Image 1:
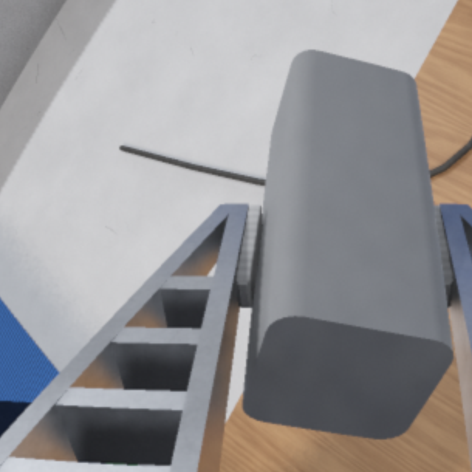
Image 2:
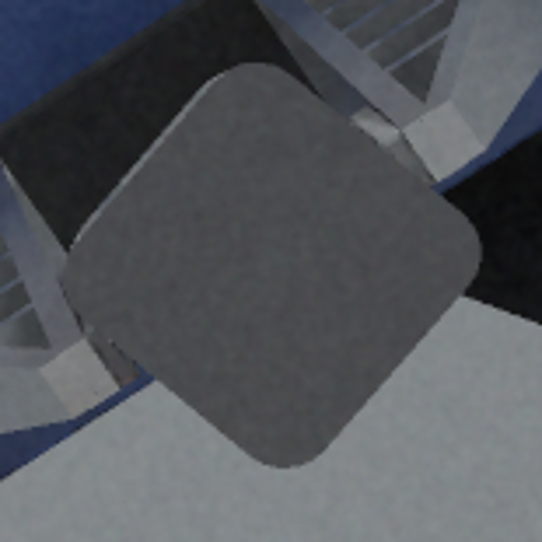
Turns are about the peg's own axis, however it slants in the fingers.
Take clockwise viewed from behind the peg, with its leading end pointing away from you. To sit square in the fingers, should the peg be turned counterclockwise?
Yes
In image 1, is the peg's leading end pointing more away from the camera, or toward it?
Away
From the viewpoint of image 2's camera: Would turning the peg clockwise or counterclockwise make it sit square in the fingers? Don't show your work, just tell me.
Clockwise
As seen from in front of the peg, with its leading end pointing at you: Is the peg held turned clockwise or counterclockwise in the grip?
Counterclockwise
